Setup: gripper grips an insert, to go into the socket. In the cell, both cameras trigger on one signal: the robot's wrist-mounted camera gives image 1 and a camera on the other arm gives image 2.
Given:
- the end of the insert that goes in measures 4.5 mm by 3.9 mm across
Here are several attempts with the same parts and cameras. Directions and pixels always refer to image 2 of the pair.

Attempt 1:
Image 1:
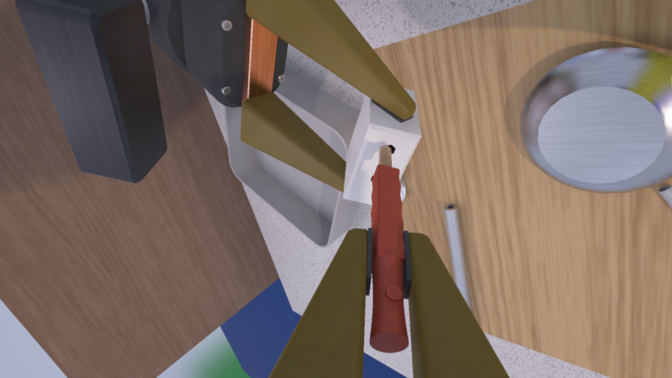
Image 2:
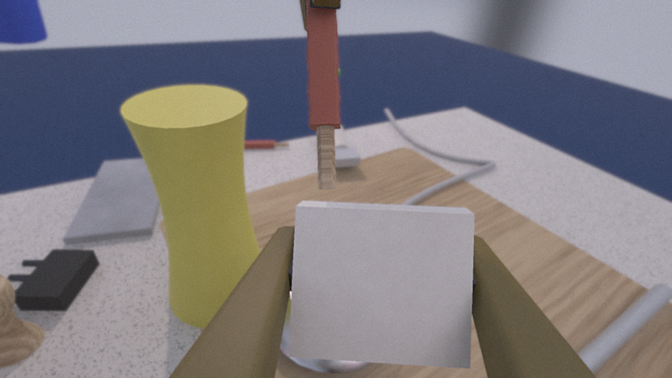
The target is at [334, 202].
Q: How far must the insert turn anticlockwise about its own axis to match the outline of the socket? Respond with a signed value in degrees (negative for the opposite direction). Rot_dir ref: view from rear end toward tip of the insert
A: -1

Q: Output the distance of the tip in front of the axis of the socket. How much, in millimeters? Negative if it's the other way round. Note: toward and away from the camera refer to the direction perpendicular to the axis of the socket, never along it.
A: 2.2
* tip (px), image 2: [327, 189]
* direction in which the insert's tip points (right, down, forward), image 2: [0.03, 1.00, -0.01]

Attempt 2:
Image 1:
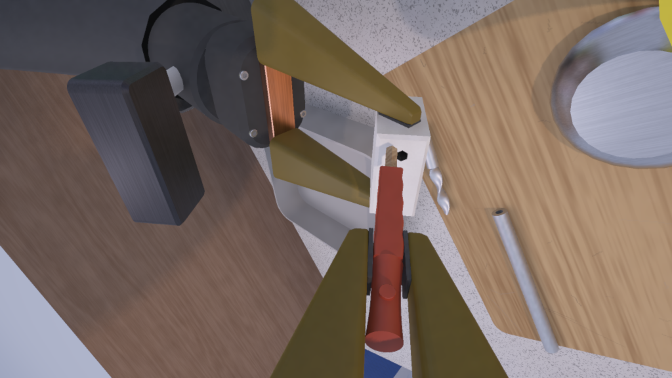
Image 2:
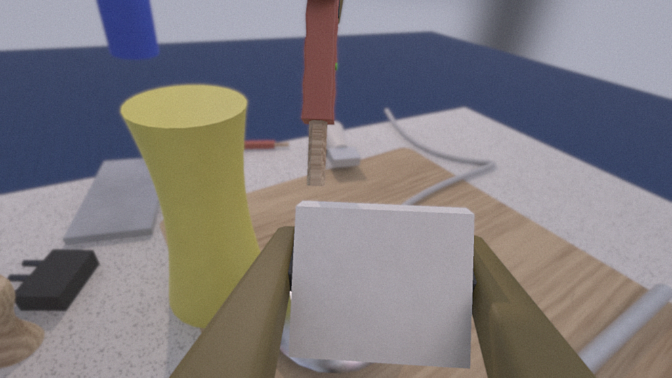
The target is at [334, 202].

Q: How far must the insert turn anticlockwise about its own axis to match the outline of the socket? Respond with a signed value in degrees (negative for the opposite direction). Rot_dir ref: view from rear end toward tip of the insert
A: 0

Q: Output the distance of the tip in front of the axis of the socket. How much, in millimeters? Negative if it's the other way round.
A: 4.1
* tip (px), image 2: [315, 186]
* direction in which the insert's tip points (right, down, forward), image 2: [-0.04, 1.00, 0.00]

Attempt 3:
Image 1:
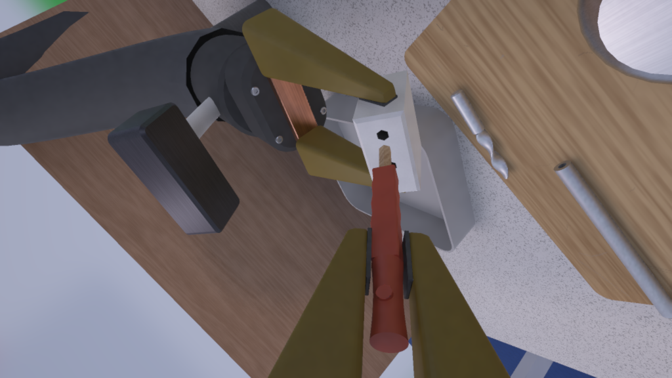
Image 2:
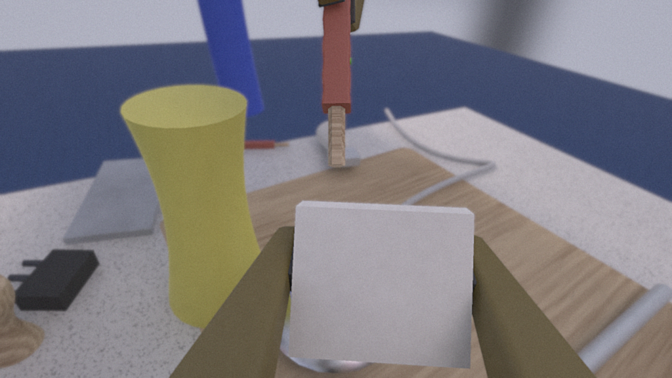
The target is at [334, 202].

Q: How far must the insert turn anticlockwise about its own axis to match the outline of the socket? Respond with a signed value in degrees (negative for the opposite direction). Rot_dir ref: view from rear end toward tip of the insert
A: 0

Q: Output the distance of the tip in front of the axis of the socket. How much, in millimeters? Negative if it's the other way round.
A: -1.7
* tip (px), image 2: [336, 165]
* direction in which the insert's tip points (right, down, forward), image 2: [0.00, 0.99, -0.15]

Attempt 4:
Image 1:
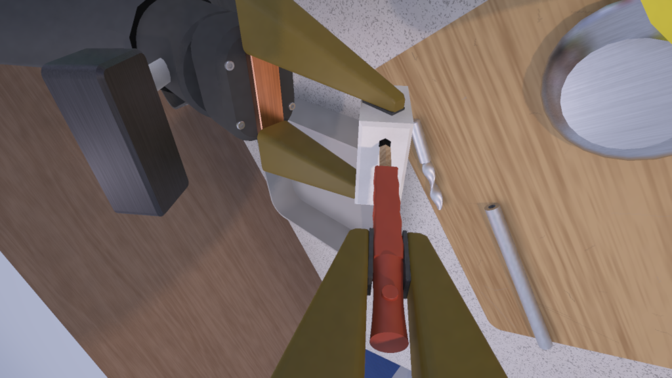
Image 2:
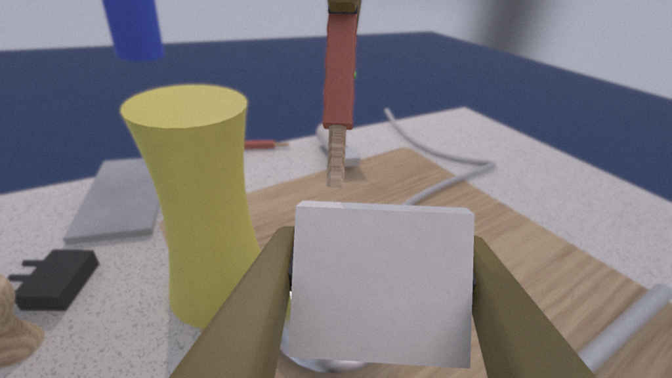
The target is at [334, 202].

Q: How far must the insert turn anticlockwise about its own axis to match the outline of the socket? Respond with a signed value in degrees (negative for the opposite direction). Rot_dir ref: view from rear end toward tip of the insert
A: 0

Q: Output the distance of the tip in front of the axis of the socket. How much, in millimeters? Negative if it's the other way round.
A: 0.0
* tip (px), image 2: [335, 187]
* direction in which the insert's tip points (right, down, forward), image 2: [-0.04, 1.00, -0.04]

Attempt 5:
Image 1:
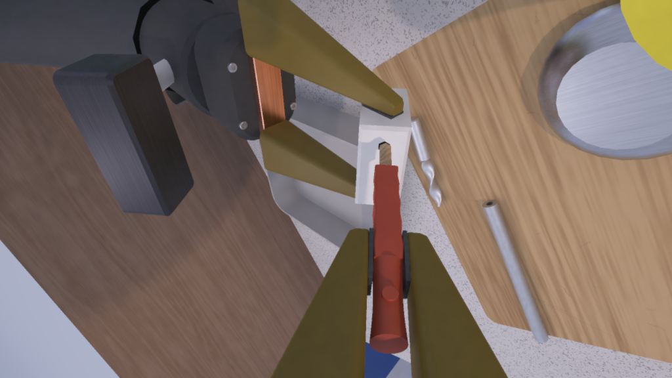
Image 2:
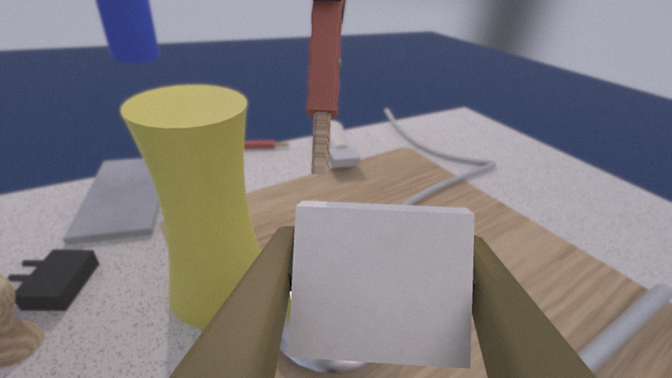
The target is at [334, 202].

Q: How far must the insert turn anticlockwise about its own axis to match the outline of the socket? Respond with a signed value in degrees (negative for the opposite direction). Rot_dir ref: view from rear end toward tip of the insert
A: 0

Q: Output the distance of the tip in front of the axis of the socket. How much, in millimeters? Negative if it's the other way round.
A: -0.2
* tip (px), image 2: [319, 174]
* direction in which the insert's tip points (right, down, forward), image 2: [-0.04, 1.00, -0.04]
